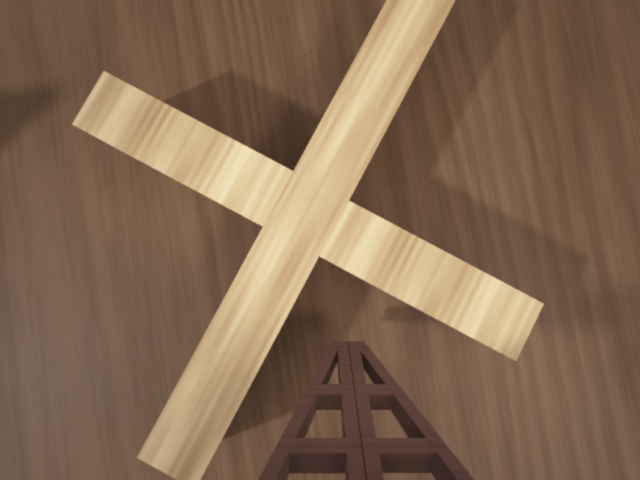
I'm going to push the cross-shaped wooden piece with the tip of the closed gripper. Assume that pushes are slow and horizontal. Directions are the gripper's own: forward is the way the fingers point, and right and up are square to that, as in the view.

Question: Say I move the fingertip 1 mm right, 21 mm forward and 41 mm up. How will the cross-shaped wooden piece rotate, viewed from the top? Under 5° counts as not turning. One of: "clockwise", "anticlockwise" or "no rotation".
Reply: anticlockwise

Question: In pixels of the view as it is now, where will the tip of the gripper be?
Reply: (350, 203)

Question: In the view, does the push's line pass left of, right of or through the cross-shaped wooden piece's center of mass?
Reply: Right of it
